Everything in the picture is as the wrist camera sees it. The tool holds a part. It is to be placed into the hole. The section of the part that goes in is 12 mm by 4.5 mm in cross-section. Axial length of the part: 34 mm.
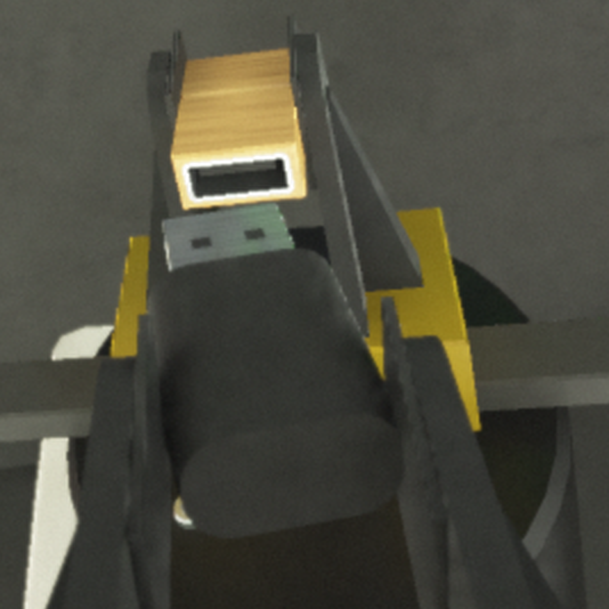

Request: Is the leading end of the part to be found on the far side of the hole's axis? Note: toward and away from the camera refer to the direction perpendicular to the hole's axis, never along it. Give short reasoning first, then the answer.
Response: Leading end at (221, 229), hole at (238, 177)
Gap along the axis ≈ 20.0 mm
Pushed straight in, it lands at (230, 119)
Its miss has a component of 57.7 px towards the camera
Scale that way ≈ 6.85 px/mm
Offset = 57.7 / 6.85 = 8.4 mm
Answer: no
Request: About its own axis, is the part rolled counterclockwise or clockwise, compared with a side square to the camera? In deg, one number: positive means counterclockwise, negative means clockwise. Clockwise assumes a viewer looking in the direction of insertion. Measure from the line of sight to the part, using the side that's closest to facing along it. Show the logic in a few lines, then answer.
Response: Across its leading end, its midline runs from (164, 239) to (278, 220)
Square to the camera, that would run from (166, 247) to (276, 212)
So it's rolled about 9° clockwise
Answer: -9
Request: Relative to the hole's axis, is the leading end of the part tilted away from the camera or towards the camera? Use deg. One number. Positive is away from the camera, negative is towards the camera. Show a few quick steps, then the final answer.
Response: Leading end at (221, 229)
30 mm back along its center line: (281, 433)
If it were straight, that would be at (199, 493)
The difference has a component of 56.1 px towards the camera
At about 9.7 px/mm, that's 56.1 / 9.7 = 5.8 mm
Its rear end leans asin(5.8 / 30) = 11° that way, so its leading end points away from the camera
Answer: 11
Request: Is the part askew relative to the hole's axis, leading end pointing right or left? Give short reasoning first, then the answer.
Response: Leading end at (221, 229)
30 mm back along its center line: (281, 433)
If it were straight, that would be at (199, 493)
The difference has a component of 76.8 px right
At about 13.27 px/mm, that's 76.8 / 13.27 = 5.8 mm
Its rear end leans asin(5.8 / 30) = 11° that way, so its leading end points left
Answer: left
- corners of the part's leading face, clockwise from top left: (161, 219), (276, 200), (280, 240), (167, 259)
